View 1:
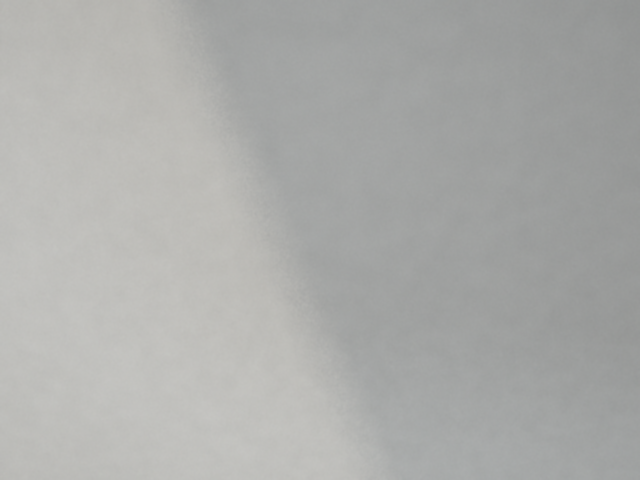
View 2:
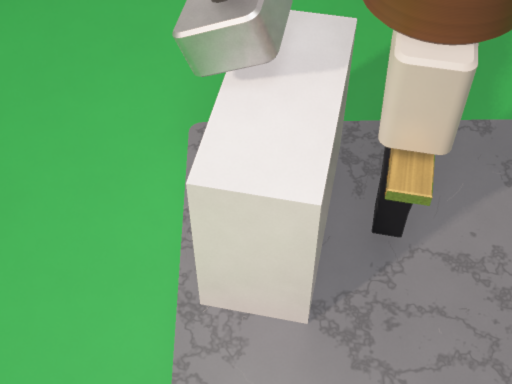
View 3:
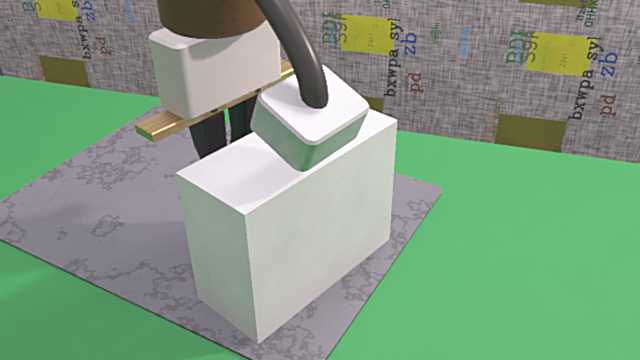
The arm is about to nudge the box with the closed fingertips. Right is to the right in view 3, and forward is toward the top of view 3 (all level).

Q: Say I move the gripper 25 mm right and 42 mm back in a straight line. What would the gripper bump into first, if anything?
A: The box
